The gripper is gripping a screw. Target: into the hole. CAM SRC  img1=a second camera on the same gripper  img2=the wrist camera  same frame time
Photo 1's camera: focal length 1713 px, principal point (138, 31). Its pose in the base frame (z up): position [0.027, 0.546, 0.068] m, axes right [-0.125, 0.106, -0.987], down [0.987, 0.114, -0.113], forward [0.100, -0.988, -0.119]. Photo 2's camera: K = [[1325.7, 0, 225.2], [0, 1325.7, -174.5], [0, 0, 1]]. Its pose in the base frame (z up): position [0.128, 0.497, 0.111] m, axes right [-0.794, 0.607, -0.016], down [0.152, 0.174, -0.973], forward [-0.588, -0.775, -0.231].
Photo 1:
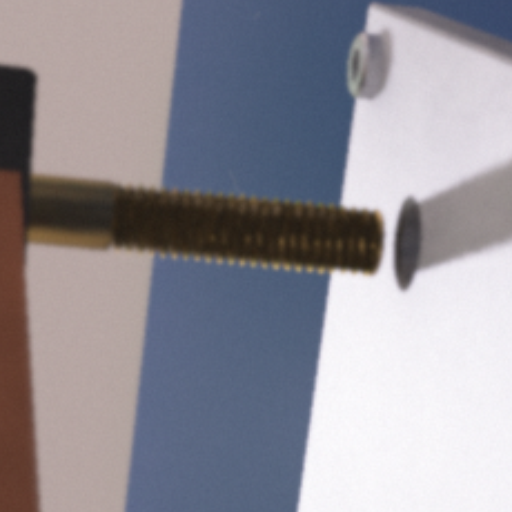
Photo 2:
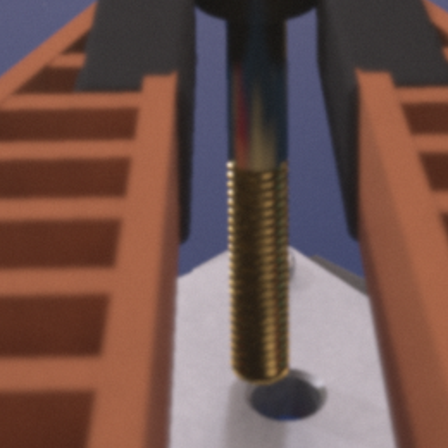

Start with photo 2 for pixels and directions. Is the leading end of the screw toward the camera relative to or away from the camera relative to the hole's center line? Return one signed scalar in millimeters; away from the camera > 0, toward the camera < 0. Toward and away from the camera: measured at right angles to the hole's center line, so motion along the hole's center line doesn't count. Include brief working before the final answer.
Photo 2: tip at (260, 367), hole at (286, 394)
Photo 1: tip at (376, 243), hole at (406, 243)
Let g be the gap along the axis, d the offset away from photo 2's camera, and s the offset to the right in photo 2
s ≈ -2.5 mm
In photo 2 it looks 2.4 mm out along the axis: 0.8 g + 0.6 d + 0.01 s = 2.4
In photo 1 it looks 0.2 mm across the axis (down is positive): -0.78 d - 0.63 s = 0.2
Solving: g = 1.7 mm, d = 1.8 mm
Answer: 1.8
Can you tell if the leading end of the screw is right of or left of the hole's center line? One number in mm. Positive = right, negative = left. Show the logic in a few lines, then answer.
Tip at (260, 367), hole at (286, 394)
Gap along the axis ≈ 1.7 mm
Pushed straight in, it lands at (260, 382)
Its miss has a component of 25.5 px left
Scale that way ≈ 10.14 px/mm
Offset = 25.5 / 10.14 = 2.5 mm
Answer: -2.5
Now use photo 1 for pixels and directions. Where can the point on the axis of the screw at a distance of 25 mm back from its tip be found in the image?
(83, 213)
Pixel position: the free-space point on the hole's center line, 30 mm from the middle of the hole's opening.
(47, 207)
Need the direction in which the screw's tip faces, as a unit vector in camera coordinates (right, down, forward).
[0.99, 0.11, 0.12]
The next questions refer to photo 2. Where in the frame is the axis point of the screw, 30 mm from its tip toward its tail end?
(257, 86)
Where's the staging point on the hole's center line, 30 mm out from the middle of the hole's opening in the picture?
(284, 111)
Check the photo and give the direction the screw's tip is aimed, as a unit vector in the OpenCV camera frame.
[0.02, 0.97, 0.23]
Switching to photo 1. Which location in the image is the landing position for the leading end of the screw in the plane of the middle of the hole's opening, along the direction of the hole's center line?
(396, 245)
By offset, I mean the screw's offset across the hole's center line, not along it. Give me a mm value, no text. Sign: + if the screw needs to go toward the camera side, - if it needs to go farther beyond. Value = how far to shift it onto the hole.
3.0
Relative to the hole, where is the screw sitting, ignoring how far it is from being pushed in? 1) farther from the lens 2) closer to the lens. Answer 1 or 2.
1
